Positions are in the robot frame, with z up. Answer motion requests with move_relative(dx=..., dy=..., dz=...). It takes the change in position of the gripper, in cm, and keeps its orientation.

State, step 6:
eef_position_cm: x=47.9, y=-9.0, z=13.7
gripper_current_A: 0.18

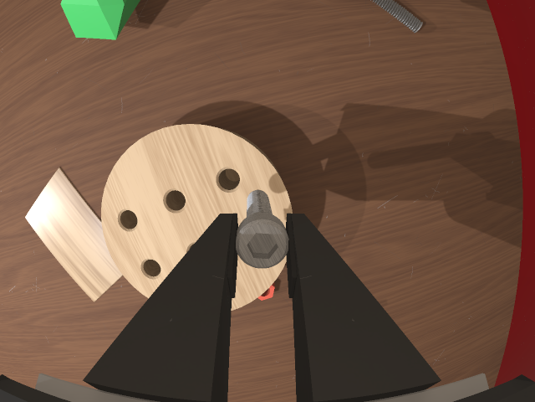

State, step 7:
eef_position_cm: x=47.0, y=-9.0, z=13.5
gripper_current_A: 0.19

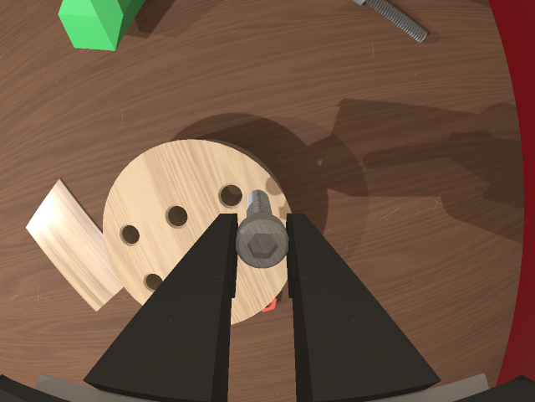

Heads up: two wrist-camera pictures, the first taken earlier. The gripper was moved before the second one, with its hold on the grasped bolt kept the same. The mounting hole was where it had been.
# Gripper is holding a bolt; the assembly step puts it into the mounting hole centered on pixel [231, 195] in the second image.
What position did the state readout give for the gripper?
x=47.0, y=-9.0, z=13.5
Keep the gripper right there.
move_relative(dx=0.0, dy=0.0, dz=0.0)
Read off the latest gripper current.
0.19 A
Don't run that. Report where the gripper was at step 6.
x=47.9, y=-9.0, z=13.7
